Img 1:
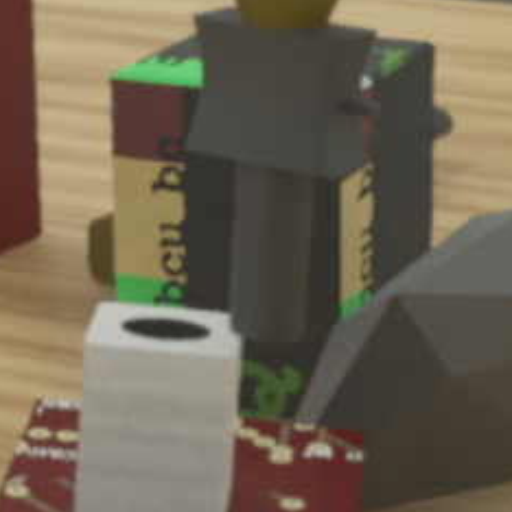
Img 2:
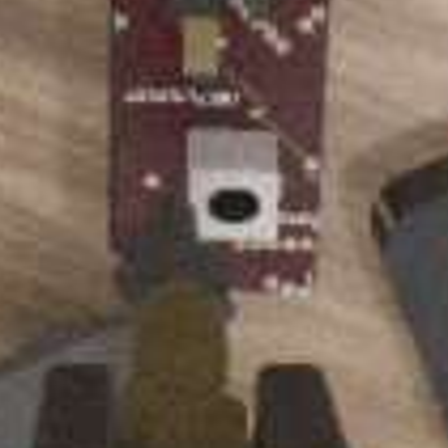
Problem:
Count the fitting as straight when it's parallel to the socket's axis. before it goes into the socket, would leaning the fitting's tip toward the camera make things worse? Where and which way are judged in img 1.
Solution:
yes
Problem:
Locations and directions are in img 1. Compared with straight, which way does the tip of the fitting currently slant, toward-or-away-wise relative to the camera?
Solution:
Toward the camera
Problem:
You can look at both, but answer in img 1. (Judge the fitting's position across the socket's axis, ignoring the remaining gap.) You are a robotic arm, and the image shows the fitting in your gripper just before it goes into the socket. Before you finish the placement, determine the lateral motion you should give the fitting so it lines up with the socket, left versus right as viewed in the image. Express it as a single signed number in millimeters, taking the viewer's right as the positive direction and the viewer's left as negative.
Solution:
-8.1 mm
